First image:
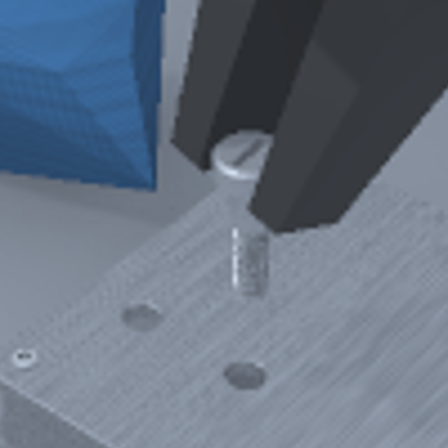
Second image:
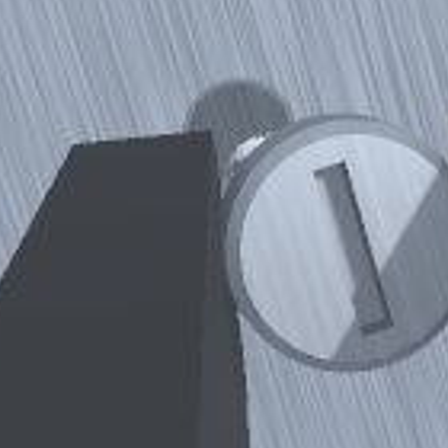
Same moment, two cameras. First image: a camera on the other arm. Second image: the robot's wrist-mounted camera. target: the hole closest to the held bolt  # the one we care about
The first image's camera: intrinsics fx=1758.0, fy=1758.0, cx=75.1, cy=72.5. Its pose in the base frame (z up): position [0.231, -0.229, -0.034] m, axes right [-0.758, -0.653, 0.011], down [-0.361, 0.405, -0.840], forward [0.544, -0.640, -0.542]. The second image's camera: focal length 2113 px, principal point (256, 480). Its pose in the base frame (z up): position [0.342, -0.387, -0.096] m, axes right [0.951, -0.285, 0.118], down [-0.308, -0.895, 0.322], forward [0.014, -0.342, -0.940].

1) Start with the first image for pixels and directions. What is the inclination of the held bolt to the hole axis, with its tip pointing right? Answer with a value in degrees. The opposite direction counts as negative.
4
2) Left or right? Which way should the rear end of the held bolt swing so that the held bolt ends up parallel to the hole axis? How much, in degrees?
Right, 4°
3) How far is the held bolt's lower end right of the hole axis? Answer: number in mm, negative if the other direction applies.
0
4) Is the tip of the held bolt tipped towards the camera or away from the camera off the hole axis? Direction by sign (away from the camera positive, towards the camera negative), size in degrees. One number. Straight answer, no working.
3
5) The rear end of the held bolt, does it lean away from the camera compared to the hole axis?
No
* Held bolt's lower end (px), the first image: (251, 288)
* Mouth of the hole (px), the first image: (245, 374)
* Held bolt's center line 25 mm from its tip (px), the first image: (250, 164)
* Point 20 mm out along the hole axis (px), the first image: (253, 280)
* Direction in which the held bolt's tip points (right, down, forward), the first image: [0.06, 0.82, 0.57]
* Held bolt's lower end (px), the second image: (272, 183)
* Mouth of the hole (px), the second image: (239, 136)
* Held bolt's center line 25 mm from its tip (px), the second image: (344, 242)
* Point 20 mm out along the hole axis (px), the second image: (278, 196)
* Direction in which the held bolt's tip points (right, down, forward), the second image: [-0.12, -0.24, 0.96]
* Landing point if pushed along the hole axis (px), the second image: (236, 128)
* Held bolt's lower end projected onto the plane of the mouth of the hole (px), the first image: (243, 376)
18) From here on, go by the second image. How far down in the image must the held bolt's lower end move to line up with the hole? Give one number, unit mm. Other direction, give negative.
1
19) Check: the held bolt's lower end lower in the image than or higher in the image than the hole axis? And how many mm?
Higher, 1 mm
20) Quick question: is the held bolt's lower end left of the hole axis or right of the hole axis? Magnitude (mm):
0 mm
